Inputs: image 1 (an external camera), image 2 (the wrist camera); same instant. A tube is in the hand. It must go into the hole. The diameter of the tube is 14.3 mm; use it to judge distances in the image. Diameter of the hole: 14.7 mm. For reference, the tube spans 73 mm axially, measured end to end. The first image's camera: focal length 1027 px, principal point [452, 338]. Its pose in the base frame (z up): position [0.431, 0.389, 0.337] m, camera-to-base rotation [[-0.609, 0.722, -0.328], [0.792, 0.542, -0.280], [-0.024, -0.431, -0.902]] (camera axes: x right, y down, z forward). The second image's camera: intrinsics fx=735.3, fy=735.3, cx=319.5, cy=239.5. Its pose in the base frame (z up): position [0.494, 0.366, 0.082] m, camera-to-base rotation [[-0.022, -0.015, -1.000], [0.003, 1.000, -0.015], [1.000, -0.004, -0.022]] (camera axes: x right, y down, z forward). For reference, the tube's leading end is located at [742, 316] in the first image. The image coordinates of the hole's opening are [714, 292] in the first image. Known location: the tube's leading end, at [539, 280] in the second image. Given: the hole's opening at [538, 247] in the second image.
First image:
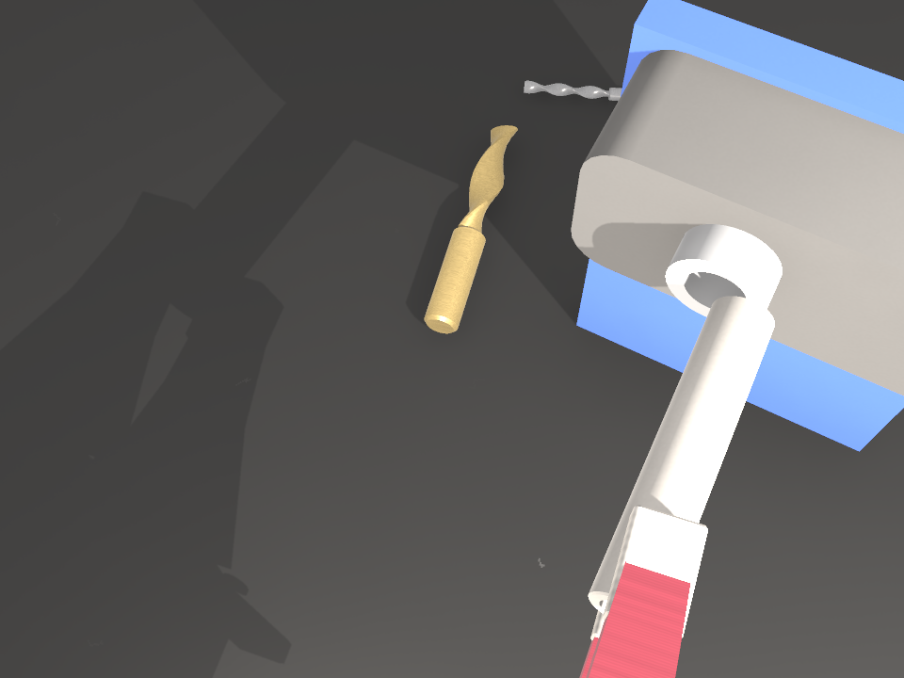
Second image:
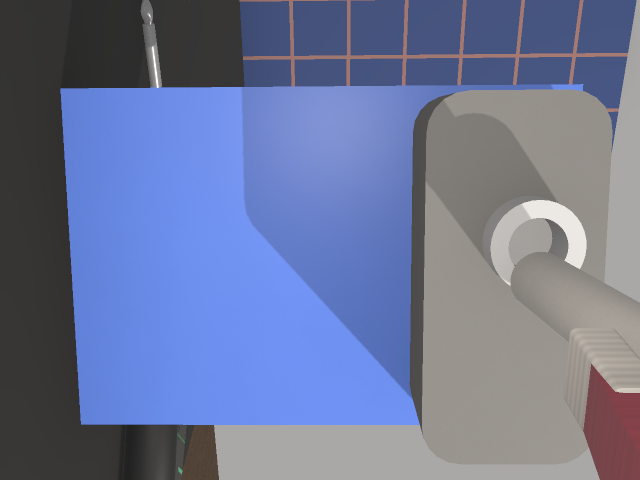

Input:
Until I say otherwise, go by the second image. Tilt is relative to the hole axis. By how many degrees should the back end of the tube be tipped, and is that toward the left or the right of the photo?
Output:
4°, toward the left.
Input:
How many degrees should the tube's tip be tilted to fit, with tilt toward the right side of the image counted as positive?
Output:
4°
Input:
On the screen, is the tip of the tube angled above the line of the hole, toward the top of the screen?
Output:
Yes
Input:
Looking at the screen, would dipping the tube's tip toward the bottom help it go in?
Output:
Yes
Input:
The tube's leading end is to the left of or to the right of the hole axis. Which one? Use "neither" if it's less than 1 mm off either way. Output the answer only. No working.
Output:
neither
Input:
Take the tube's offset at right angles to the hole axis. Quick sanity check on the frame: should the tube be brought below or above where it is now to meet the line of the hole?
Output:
Above
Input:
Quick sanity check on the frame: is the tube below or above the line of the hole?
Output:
Below
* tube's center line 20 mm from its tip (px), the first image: [713, 389]
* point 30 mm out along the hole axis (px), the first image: [663, 403]
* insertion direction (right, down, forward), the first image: [0.46, -0.80, 0.37]
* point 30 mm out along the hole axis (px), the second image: [577, 271]
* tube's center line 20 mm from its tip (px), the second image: [570, 302]
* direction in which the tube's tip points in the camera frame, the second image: [-0.05, -0.18, 0.98]
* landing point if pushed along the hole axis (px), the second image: [536, 277]
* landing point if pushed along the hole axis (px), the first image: [747, 306]
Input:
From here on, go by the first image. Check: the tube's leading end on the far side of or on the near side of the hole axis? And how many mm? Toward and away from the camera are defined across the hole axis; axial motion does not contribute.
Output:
0 mm
